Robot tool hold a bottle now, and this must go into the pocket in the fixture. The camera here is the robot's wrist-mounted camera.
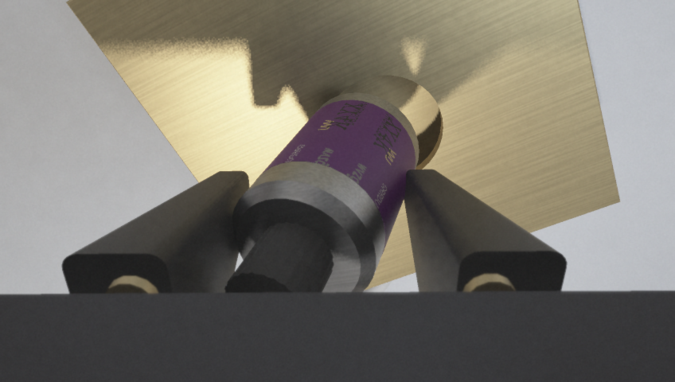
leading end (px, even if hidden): (364, 143)
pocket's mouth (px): (383, 133)
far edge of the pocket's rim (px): (389, 183)
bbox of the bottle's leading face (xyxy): [320, 98, 411, 183]
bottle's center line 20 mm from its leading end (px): (336, 188)
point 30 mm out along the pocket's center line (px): (394, 200)
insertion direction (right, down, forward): [0.01, -0.53, 0.85]
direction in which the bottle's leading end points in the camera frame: [0.31, -0.52, 0.79]
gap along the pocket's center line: 9 mm
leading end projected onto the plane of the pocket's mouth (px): (363, 126)
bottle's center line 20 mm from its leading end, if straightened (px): (368, 190)

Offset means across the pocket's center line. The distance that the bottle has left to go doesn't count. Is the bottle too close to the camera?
Yes.
